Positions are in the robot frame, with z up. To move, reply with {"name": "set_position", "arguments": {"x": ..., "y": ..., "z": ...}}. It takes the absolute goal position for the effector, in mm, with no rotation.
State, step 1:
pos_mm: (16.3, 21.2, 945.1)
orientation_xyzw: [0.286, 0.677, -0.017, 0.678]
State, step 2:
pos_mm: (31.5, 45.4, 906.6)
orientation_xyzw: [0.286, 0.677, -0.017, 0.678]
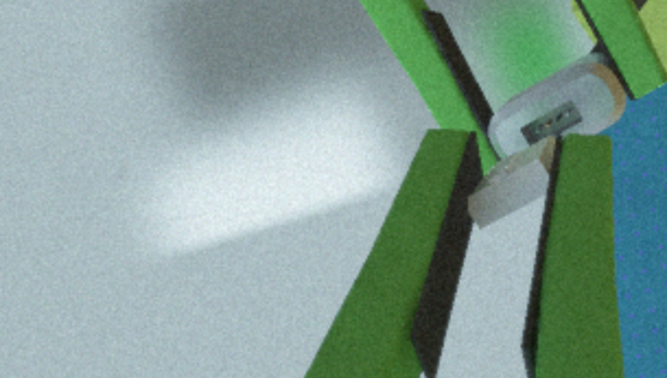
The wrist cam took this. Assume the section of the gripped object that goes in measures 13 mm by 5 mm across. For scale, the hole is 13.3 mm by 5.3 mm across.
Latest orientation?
[0.286, 0.677, -0.017, 0.678]
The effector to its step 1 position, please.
{"name": "set_position", "arguments": {"x": 16.3, "y": 21.2, "z": 945.1}}
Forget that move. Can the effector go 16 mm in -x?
{"name": "set_position", "arguments": {"x": 15.5, "y": 45.4, "z": 906.6}}
